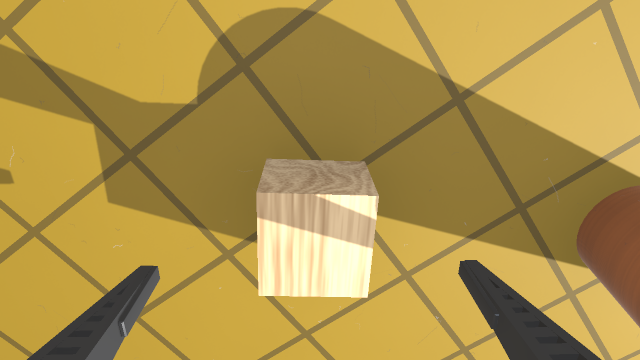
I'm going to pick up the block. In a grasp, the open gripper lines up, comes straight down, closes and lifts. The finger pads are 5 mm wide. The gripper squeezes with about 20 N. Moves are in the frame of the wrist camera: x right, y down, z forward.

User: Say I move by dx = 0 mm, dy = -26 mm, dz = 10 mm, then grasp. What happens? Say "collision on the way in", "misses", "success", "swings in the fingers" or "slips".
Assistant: success

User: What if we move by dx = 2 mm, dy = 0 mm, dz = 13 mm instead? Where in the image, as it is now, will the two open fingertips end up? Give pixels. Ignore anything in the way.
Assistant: [180, 263] and [451, 258]

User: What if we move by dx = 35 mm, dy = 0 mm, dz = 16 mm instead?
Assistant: [269, 261] and [533, 257]
